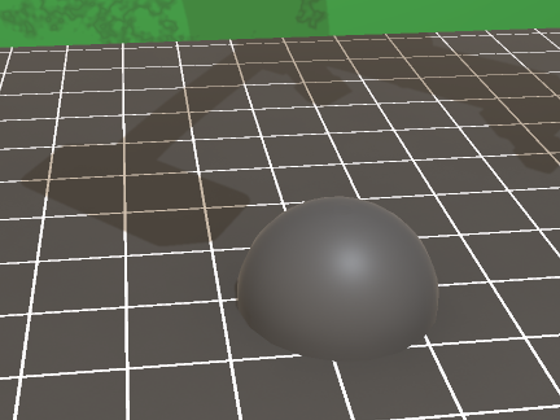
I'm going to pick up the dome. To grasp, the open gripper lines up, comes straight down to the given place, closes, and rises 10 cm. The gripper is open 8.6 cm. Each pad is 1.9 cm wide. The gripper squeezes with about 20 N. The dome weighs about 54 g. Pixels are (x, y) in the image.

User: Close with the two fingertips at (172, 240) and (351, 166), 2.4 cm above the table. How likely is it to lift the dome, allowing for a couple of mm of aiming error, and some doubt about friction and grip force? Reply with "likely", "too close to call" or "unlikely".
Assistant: unlikely
